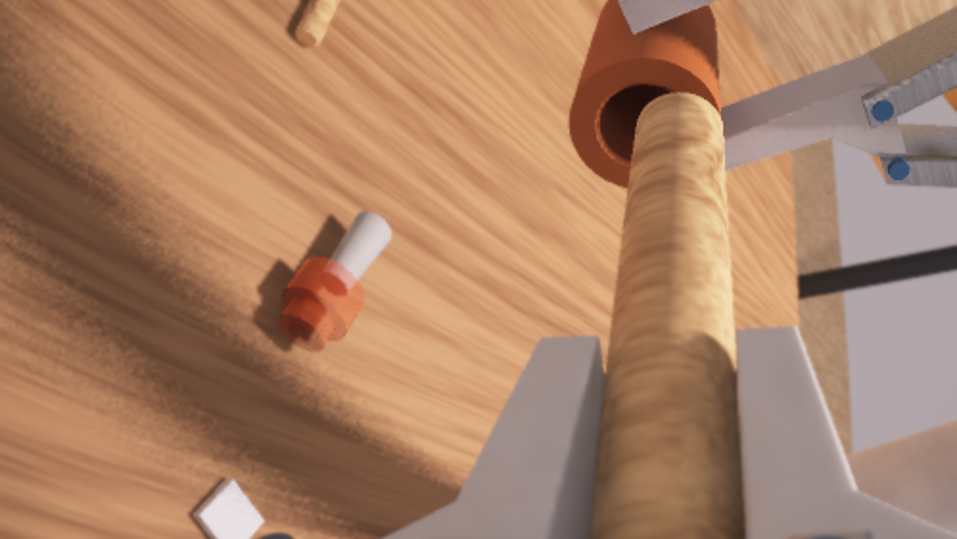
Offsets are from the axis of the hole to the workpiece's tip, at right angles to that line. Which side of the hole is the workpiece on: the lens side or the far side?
the lens side
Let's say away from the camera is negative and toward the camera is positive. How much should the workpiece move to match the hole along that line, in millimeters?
-2.4 mm
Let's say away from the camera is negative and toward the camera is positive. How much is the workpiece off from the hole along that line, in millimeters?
+2.4 mm
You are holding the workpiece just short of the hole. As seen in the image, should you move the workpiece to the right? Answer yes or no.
No
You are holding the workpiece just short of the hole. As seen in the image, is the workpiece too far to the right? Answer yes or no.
Yes
